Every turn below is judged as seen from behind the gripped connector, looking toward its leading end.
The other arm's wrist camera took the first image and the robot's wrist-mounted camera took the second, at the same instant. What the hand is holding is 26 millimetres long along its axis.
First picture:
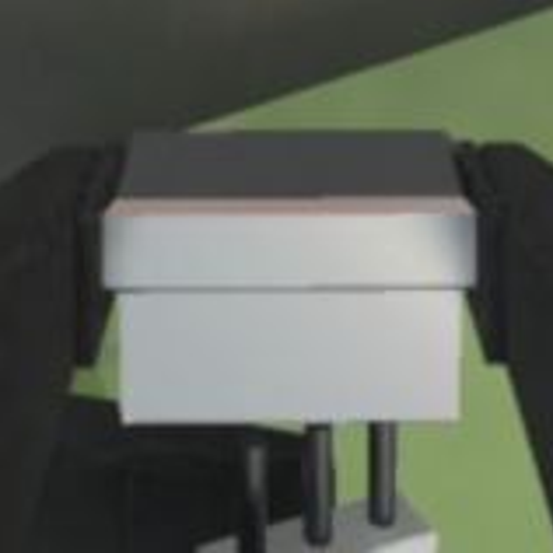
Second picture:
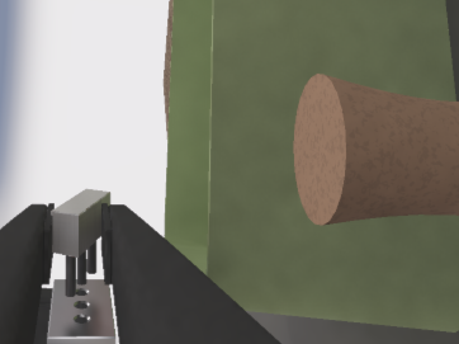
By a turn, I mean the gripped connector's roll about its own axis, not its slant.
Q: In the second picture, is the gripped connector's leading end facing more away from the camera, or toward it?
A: Away
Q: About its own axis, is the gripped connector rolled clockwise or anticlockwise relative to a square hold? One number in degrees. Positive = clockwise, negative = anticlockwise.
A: +25
